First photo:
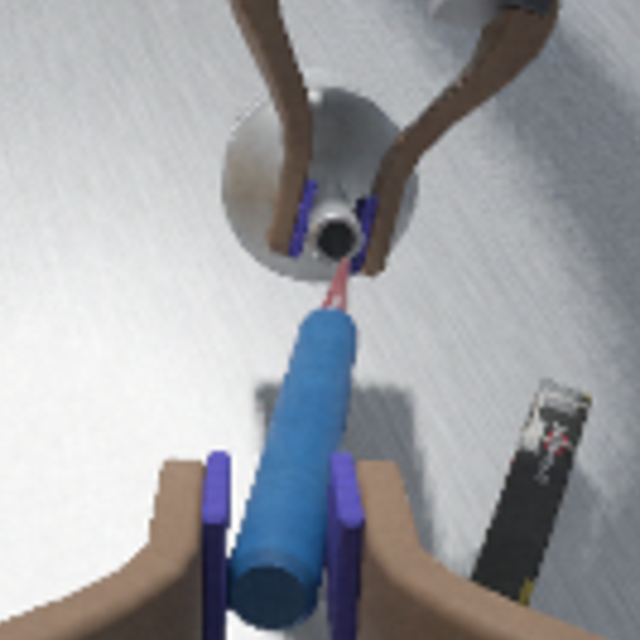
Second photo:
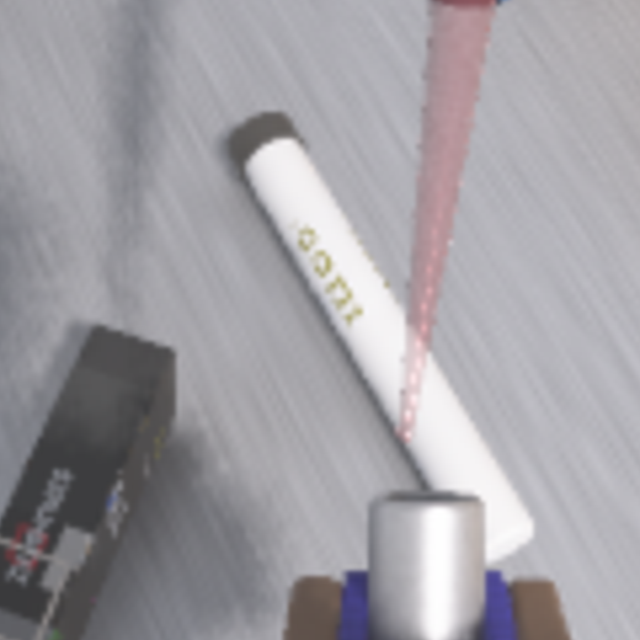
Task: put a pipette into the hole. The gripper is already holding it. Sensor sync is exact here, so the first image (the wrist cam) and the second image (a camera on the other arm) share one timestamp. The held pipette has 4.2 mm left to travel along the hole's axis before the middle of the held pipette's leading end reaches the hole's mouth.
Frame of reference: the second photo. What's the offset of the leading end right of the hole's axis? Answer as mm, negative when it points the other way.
-1.8

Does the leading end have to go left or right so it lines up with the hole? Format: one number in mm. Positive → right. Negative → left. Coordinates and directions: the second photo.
+1.8

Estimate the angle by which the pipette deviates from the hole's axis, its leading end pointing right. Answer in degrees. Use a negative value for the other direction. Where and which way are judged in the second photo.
-6.8

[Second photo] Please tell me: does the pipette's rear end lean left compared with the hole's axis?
no

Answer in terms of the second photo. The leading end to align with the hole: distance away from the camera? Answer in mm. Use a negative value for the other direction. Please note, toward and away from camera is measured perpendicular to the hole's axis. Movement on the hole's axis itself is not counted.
-2.2

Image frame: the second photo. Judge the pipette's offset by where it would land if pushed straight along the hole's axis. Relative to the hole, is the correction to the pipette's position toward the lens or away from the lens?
Toward the lens

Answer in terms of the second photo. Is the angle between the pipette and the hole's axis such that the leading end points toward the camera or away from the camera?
toward

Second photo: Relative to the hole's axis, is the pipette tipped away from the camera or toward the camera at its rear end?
away

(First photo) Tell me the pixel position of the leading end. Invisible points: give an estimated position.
(345, 260)

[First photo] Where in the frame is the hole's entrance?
(336, 240)

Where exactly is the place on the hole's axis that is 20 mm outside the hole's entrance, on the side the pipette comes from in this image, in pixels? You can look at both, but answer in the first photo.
(345, 268)

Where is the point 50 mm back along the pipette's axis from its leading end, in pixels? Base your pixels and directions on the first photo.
(321, 367)

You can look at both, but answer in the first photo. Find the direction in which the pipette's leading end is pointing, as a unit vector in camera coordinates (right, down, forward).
[0.13, -0.36, 0.92]

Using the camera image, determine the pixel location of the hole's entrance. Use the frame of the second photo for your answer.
(427, 496)

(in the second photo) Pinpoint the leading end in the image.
(404, 440)

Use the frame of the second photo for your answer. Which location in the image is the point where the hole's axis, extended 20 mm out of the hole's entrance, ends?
(430, 239)

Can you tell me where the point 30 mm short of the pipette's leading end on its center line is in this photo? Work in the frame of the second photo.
(452, 76)

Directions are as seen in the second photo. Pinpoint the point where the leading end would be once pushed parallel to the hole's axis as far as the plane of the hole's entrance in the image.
(403, 493)

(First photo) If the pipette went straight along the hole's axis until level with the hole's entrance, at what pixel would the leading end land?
(343, 254)

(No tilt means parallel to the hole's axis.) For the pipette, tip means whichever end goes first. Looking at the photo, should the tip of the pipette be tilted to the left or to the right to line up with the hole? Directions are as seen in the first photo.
To the left.

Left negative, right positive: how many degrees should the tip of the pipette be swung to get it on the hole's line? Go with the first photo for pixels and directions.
-7.7°

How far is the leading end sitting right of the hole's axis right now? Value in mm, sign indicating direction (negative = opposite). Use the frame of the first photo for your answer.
+1.2

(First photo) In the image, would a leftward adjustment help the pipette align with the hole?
Yes
